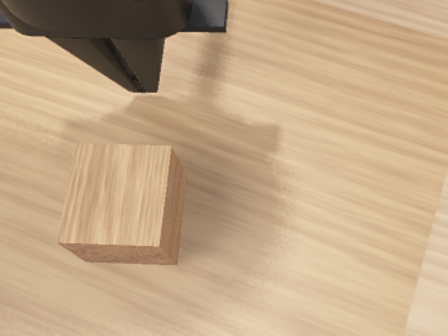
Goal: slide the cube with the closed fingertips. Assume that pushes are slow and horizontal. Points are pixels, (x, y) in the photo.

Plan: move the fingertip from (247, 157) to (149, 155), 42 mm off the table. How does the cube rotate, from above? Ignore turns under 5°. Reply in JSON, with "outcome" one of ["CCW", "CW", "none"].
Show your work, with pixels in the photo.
In the photo, it goes mostly left.
The center of mass is at (127, 205). Projected to the push's height, it's at (119, 196).
The push's line passes above the center of mass.
Pushing left, above the center of mass, turns it counterclockwise.
Answer: {"outcome": "CCW"}
